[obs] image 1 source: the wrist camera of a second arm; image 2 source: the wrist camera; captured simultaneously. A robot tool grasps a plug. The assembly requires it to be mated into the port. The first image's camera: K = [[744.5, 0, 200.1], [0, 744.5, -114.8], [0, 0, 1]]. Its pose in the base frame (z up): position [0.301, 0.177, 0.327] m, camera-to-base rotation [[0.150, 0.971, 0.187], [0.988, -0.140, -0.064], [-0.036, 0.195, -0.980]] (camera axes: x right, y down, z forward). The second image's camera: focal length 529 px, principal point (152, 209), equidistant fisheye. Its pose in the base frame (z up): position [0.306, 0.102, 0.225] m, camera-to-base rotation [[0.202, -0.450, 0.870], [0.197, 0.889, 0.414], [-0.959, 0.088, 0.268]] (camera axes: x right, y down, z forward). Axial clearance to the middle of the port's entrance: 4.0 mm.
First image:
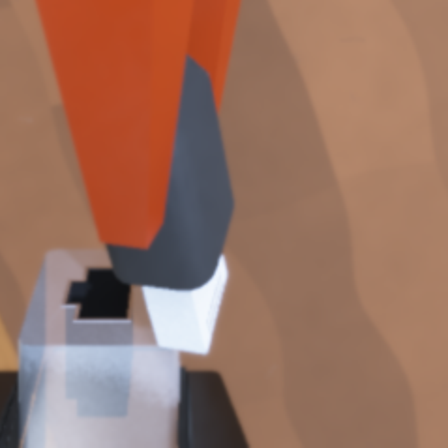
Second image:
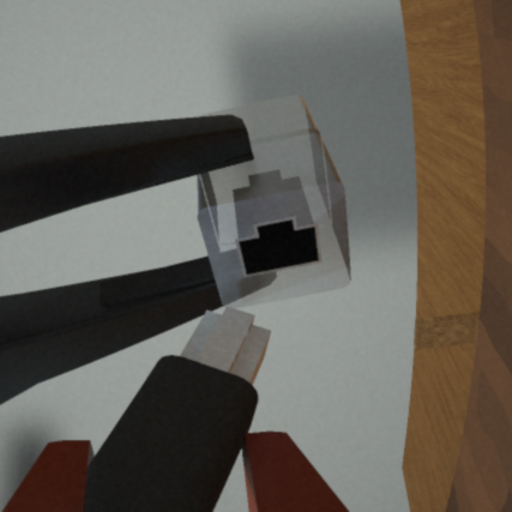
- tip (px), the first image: (194, 309)
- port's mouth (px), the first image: (106, 292)
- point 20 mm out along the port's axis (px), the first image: (107, 166)
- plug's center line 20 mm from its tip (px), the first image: (169, 207)
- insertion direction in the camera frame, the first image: [-0.02, 1.00, 0.09]
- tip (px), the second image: (236, 333)
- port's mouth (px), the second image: (279, 251)
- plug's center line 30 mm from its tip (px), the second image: (165, 468)
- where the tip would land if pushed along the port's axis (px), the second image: (235, 316)
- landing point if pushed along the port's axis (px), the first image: (193, 337)
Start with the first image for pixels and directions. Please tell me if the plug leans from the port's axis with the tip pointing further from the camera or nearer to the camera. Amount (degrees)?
further, 19.5°
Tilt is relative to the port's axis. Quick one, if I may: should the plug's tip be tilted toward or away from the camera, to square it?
Toward
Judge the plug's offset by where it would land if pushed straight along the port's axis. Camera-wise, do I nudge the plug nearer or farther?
farther
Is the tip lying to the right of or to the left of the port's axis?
right
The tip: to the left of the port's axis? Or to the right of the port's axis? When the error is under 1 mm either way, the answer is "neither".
right
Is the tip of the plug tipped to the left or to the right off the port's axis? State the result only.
right
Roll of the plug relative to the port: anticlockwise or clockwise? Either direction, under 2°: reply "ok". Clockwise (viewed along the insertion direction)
clockwise
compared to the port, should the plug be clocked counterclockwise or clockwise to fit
counterclockwise
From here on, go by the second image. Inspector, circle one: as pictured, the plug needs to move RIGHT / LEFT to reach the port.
Right
